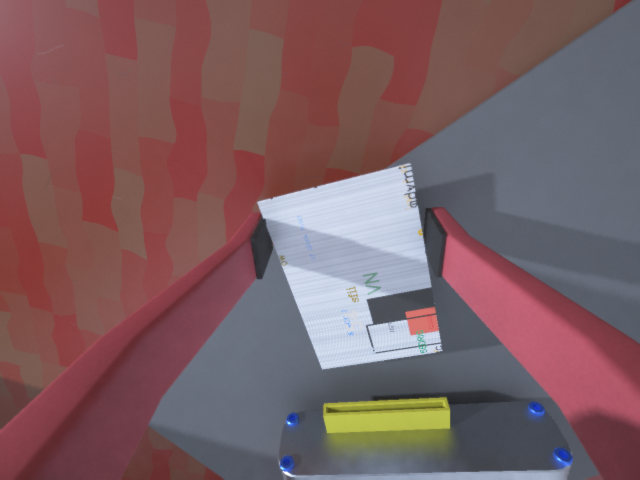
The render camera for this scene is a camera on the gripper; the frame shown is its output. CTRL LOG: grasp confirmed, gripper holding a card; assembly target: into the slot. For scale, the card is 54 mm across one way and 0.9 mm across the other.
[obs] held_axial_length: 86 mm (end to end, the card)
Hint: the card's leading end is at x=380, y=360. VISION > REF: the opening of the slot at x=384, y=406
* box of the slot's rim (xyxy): [327, 401, 444, 412]
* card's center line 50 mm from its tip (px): x=354, y=269
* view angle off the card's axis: 42°
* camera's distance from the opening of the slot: 19.0 cm
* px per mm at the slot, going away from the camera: 1.9
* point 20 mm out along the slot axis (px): x=381, y=377
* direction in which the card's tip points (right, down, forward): [0.28, 0.86, 0.42]
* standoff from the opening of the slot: 30.6 mm
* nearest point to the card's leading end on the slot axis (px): x=379, y=361
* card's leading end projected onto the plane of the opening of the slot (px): x=385, y=405
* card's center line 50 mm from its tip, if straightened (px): x=370, y=266
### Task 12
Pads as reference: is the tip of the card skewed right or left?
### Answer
right
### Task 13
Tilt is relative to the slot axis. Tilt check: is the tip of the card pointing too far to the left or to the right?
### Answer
right
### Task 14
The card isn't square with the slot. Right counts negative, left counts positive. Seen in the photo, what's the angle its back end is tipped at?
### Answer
7°
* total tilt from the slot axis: 7°
